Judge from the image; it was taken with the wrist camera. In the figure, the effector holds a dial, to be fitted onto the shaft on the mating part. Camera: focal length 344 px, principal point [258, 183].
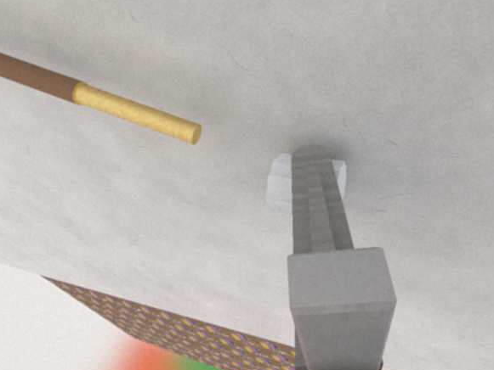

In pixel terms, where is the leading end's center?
[277, 183]
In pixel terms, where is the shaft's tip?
[196, 134]
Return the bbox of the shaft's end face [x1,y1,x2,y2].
[191, 124, 201, 144]
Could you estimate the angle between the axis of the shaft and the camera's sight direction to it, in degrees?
70°
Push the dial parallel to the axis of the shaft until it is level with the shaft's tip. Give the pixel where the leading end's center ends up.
[200, 155]
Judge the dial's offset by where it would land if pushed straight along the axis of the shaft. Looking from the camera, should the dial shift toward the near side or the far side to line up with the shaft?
Near side
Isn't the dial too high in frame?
No
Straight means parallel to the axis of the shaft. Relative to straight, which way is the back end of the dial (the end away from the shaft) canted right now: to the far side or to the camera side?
Camera side
